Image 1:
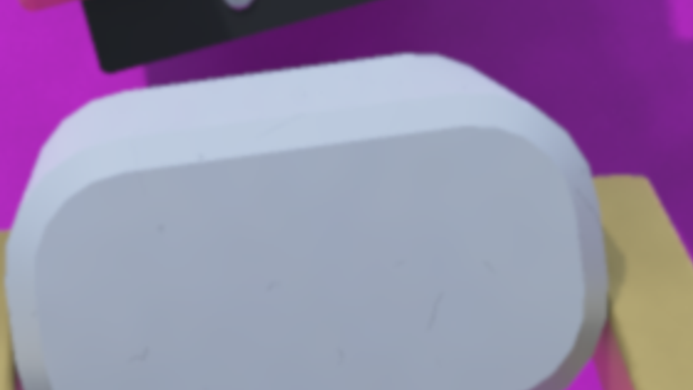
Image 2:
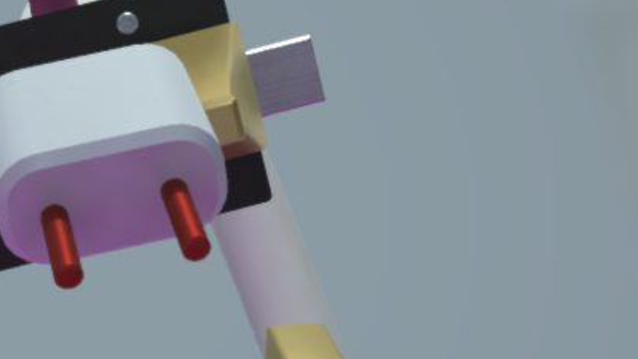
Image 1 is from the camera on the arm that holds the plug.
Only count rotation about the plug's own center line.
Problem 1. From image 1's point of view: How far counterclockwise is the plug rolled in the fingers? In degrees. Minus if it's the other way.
3
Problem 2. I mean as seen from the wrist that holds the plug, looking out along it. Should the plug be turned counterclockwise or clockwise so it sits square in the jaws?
Clockwise
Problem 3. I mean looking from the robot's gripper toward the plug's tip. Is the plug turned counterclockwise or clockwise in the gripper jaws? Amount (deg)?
Counterclockwise, 3°
